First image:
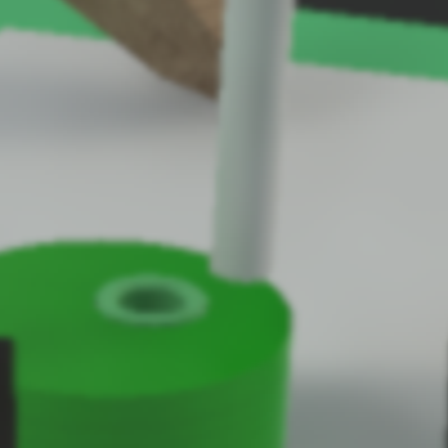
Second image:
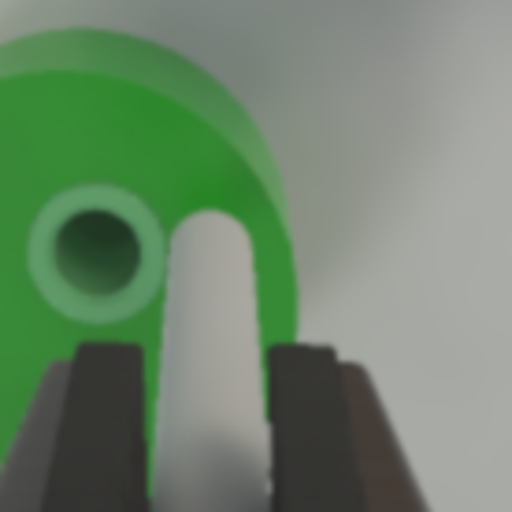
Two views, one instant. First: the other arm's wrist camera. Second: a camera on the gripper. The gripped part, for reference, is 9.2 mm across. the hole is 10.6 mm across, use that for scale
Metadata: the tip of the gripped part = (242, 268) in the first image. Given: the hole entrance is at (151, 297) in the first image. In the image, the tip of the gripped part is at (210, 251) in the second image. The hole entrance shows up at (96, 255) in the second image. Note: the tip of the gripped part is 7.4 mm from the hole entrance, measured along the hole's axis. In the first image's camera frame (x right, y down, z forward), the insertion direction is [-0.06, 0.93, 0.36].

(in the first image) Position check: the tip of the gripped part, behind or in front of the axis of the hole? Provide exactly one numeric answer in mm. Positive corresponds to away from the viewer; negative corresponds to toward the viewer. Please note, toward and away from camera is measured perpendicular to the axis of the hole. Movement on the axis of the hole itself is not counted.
-5
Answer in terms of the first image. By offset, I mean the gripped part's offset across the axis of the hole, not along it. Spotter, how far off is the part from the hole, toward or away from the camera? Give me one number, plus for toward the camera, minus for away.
+5 mm
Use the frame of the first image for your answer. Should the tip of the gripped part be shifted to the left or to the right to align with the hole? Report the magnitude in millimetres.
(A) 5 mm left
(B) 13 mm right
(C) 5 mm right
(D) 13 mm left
D
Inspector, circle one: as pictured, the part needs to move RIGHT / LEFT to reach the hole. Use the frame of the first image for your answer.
Left
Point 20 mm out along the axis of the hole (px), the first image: (156, 170)
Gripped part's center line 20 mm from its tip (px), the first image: (250, 137)
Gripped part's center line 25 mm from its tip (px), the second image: (210, 335)
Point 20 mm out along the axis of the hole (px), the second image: (82, 316)
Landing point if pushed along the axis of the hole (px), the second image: (211, 231)
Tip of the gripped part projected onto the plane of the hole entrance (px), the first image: (239, 315)
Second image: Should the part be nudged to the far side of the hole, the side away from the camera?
Yes
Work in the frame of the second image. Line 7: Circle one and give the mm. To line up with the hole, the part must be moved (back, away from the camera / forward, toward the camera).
Back, away from the camera, 5 mm
